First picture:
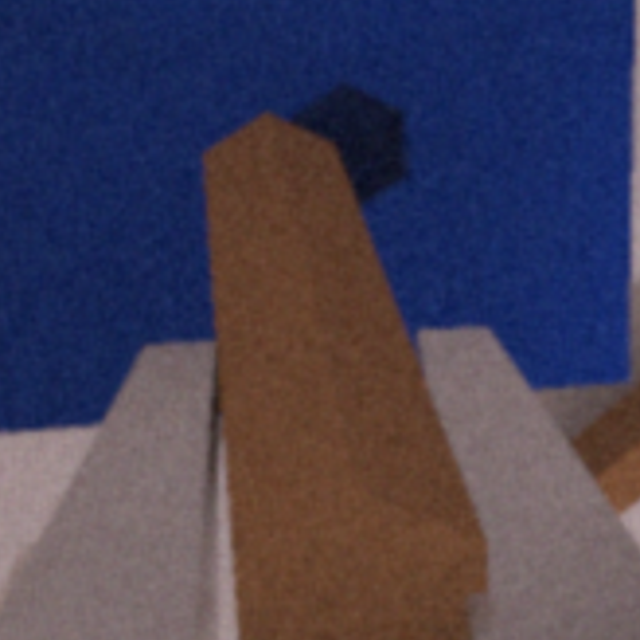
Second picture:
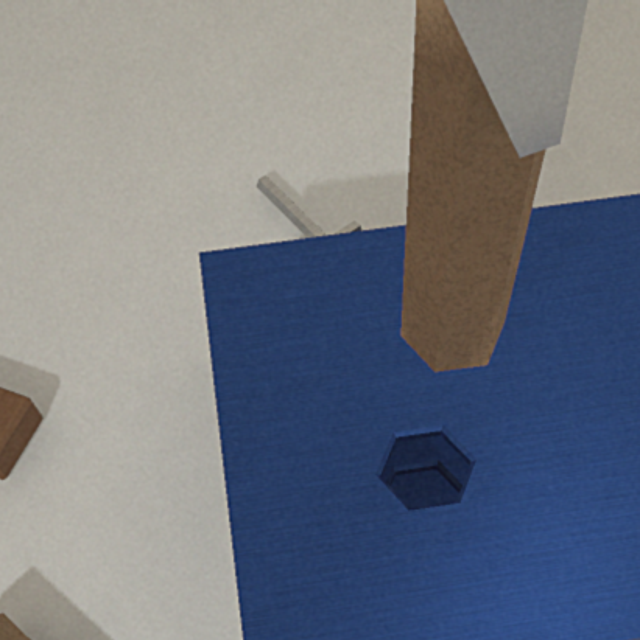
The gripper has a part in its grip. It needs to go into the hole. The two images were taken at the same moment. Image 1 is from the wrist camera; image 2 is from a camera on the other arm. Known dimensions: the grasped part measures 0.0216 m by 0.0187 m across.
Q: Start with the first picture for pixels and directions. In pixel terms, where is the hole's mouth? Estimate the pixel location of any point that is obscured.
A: (346, 151)
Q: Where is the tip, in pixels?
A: (271, 185)
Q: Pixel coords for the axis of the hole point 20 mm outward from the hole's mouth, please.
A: (356, 189)
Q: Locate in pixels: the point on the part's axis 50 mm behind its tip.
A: (301, 325)
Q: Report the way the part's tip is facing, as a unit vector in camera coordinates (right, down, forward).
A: [-0.10, -0.34, 0.93]
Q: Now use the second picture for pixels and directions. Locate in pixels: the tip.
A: (452, 329)
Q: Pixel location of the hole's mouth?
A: (426, 466)
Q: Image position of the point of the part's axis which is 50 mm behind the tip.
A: (480, 139)
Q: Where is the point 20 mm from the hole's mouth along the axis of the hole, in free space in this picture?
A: (430, 424)
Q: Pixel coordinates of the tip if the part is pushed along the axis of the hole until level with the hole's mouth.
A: (442, 414)
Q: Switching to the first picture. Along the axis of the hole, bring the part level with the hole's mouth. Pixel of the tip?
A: (265, 120)
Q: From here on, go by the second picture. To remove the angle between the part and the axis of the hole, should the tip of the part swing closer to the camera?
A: Yes
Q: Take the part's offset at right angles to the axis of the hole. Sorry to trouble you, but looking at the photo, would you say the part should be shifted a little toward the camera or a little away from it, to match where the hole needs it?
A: toward
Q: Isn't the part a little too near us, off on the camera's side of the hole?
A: No
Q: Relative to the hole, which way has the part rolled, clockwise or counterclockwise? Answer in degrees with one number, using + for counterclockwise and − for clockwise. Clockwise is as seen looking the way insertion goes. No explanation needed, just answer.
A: -1
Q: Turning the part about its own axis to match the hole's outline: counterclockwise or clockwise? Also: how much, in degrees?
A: Counterclockwise, 1 degree
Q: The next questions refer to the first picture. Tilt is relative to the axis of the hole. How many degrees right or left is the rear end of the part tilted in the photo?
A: 2° right.
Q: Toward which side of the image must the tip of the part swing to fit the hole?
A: Right
